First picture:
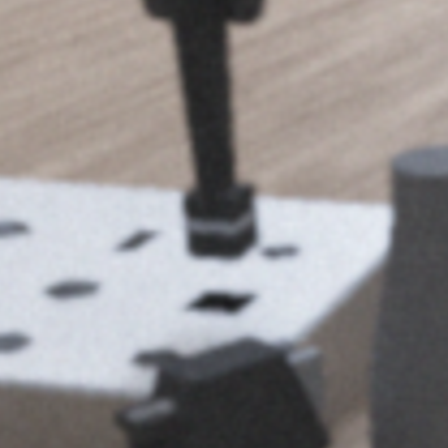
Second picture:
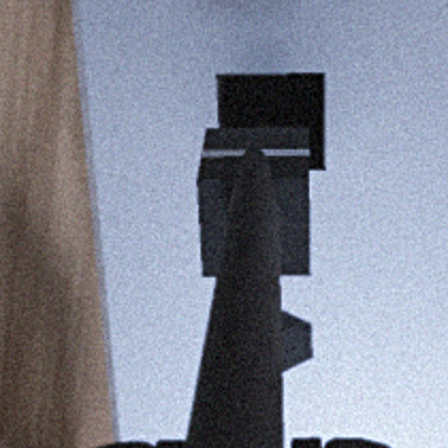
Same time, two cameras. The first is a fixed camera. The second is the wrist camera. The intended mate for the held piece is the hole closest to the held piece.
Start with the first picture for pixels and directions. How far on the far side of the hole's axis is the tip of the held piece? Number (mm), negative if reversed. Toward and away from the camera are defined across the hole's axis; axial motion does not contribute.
0.5

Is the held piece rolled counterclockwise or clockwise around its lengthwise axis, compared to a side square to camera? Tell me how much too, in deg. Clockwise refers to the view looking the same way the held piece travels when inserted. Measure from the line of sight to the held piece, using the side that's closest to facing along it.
Can't tell exactly from this view: probably between 41° clockwise and 5° clockwise. A closer look or another angle would help.

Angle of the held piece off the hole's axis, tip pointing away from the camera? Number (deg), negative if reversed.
0
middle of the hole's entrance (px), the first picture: x=221, y=302
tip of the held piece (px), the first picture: x=224, y=251
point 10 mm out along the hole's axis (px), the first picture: x=215, y=249
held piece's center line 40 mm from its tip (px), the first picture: x=201, y=29
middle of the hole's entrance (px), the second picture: x=271, y=123
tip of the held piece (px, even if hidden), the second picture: x=259, y=171
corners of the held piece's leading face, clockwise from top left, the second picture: x=208, y=128, x=306, y=127, x=307, y=213, x=213, y=214
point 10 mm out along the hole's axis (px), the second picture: x=269, y=163
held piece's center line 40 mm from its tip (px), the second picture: x=239, y=429
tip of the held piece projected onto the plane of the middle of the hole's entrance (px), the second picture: x=261, y=133
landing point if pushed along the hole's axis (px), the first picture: x=229, y=300
